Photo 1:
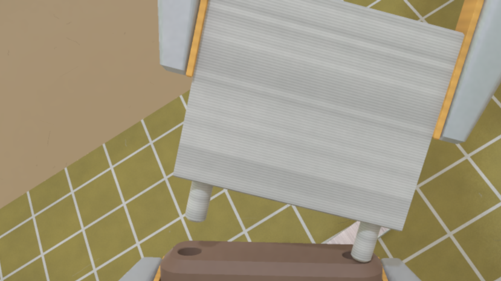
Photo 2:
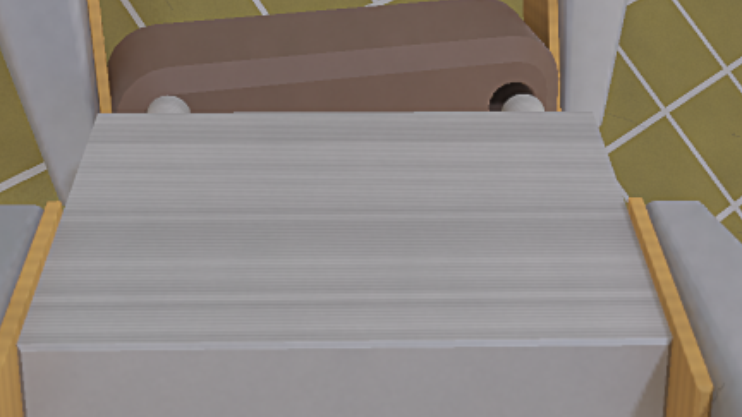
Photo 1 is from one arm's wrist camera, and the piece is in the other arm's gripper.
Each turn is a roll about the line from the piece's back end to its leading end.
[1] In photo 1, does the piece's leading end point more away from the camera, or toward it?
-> Away
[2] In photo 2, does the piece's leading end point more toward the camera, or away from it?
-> Away
